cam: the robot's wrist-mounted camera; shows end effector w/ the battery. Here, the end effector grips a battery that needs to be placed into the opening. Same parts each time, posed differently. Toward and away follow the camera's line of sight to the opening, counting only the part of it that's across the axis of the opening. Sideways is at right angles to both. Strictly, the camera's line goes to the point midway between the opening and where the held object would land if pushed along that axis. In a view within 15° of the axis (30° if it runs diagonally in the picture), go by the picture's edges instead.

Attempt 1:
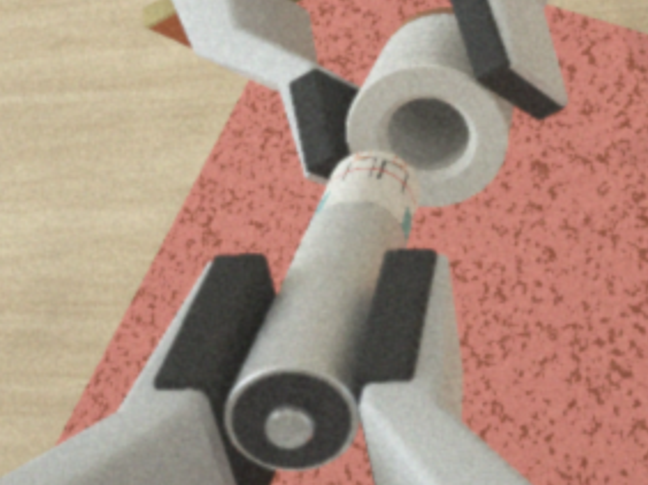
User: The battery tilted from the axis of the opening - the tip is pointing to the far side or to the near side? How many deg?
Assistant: 2 deg to the far side
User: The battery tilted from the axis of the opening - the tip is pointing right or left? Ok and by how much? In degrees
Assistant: 2 deg left
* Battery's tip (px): [375, 189]

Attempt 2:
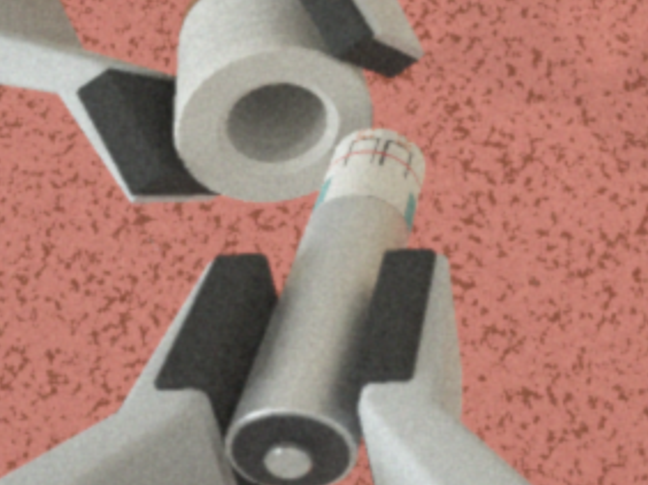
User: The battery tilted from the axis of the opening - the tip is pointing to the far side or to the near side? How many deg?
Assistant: 1 deg to the far side
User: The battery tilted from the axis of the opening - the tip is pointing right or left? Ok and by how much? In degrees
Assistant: 20 deg right
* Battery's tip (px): [380, 163]

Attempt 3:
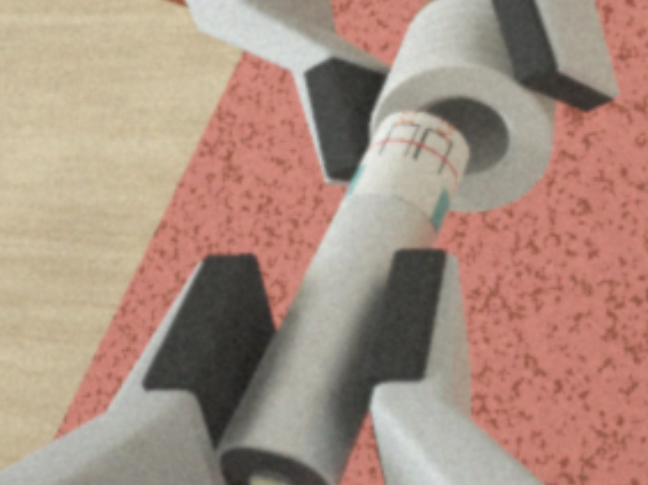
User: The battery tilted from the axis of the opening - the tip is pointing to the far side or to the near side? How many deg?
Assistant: 16 deg to the near side
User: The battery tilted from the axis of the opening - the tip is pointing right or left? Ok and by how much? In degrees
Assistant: 6 deg right
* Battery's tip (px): [424, 142]

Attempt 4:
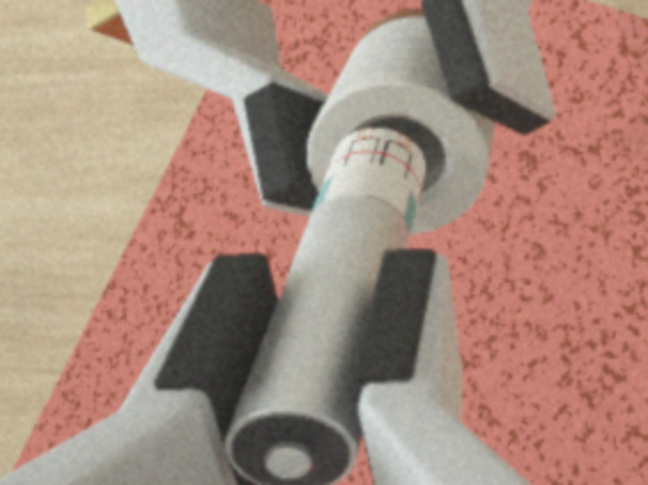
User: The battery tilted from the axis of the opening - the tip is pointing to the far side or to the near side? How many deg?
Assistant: 6 deg to the near side
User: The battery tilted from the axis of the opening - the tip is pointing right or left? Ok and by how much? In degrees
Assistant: 2 deg left
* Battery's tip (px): [380, 163]

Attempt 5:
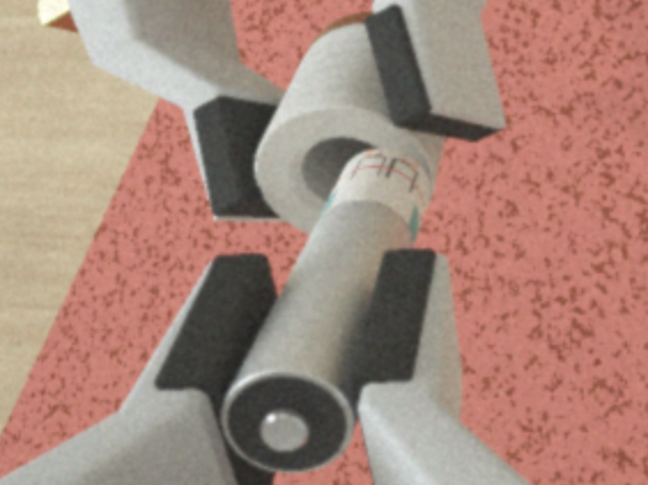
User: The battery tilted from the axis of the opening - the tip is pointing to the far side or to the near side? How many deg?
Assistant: 9 deg to the far side
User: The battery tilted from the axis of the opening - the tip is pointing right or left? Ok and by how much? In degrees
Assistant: 4 deg right
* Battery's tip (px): [386, 186]

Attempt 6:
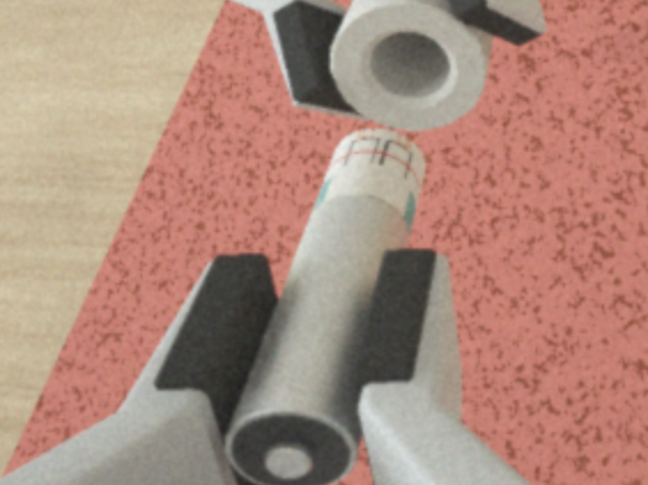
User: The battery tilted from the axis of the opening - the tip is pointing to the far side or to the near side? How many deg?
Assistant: 0 deg
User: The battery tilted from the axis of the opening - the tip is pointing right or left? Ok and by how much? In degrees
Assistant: 0 deg
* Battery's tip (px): [380, 163]

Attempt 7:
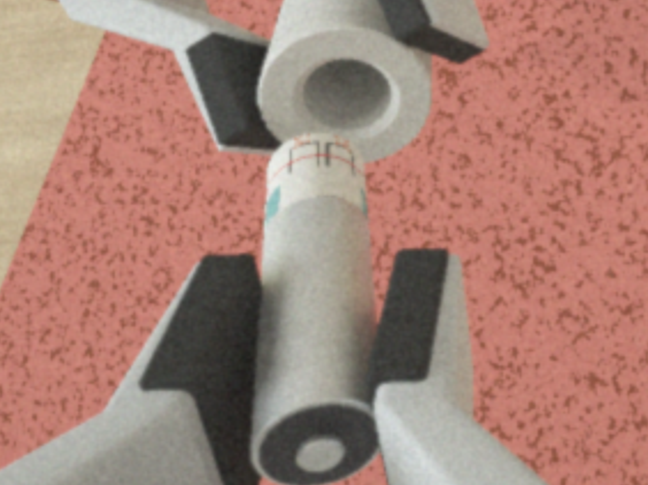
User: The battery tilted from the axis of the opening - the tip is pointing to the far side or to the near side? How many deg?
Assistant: 2 deg to the far side
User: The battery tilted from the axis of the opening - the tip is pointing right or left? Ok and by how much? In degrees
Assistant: 6 deg left
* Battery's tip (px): [316, 168]

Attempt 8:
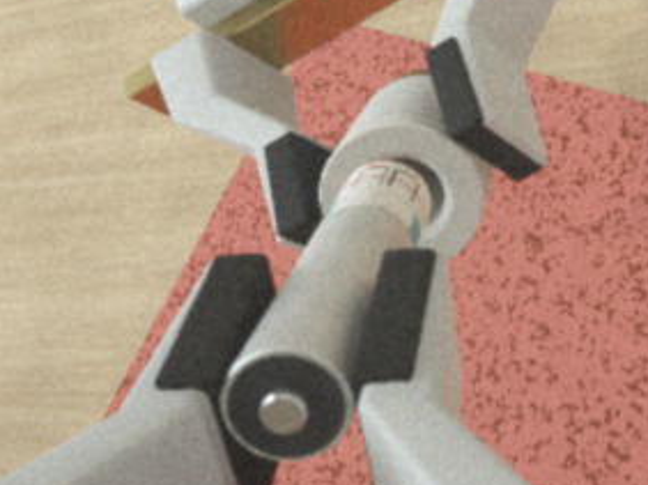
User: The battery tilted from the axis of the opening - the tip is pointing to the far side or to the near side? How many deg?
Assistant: 0 deg
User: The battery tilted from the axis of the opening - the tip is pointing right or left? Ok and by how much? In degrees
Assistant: 0 deg
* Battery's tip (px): [387, 200]
